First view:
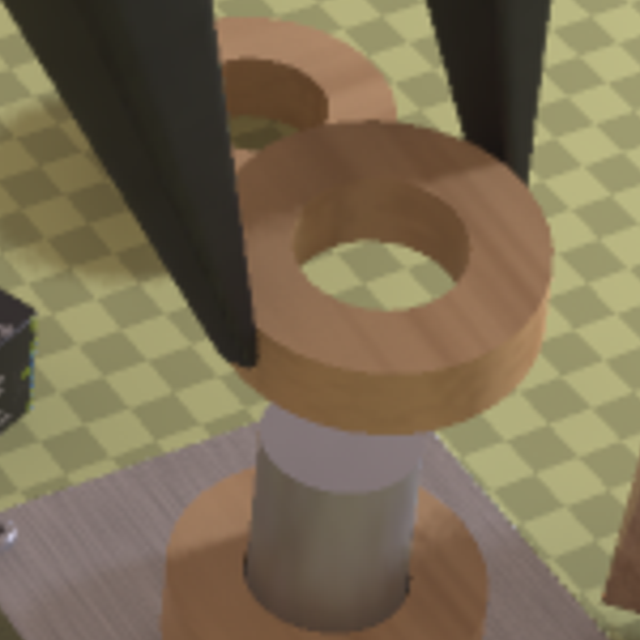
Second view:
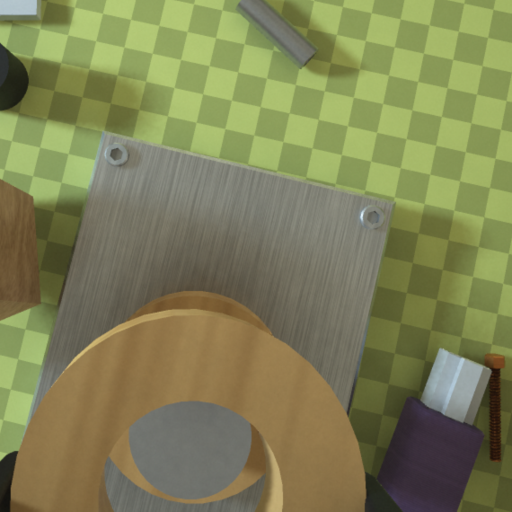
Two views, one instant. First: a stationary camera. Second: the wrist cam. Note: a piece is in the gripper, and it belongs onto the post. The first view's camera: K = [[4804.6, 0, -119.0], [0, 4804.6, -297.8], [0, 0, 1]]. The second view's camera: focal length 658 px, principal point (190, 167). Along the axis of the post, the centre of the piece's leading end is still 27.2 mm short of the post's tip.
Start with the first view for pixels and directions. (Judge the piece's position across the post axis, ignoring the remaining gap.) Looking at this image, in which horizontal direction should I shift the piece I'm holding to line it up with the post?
To the left.
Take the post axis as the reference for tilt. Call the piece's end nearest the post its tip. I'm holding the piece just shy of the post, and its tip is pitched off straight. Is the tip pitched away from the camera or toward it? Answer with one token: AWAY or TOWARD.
AWAY
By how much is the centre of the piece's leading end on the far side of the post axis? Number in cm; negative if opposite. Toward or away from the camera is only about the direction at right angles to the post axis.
-0.24
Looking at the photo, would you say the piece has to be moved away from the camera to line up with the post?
Yes
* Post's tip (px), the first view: (341, 435)
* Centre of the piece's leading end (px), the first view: (375, 306)
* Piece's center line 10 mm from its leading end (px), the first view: (379, 257)
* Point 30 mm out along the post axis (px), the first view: (358, 277)
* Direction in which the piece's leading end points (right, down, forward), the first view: [0.01, 0.76, 0.65]
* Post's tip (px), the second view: (190, 435)
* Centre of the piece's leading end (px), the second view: (185, 467)
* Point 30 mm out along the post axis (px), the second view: (184, 500)
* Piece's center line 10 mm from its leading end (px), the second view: (190, 490)
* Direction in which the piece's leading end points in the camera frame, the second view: [-0.07, 0.15, 0.99]
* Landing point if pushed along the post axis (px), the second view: (190, 416)
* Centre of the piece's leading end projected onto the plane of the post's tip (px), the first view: (359, 448)
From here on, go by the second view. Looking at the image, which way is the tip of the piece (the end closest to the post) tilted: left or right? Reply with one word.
left
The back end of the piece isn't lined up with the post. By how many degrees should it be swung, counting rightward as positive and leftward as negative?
-5°
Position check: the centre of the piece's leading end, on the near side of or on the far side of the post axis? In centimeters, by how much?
Near side, 0.36 cm
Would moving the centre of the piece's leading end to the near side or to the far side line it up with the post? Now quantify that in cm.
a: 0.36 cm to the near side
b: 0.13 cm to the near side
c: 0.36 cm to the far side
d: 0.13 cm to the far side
c
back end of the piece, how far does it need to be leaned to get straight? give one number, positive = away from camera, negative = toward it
+4°
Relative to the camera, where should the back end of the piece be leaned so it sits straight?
Away from the camera
